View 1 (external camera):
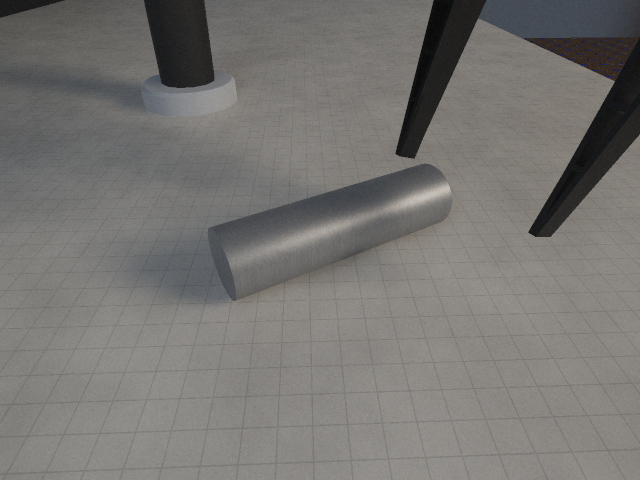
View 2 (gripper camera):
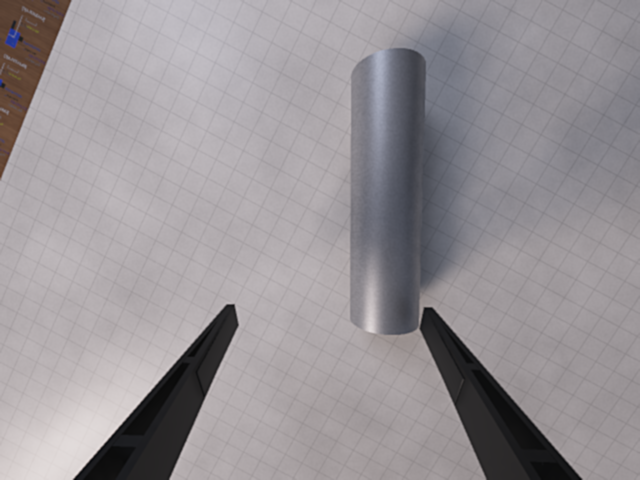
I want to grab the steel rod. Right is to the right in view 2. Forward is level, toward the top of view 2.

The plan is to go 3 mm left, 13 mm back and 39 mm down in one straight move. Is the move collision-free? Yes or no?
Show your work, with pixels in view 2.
Path of the gripper's tip: (327, 316) to (322, 312)
Height above the table: 36 mm to -2 mm
After 6 mm, a finger hits the steel rod at (414, 326).
Answer: No
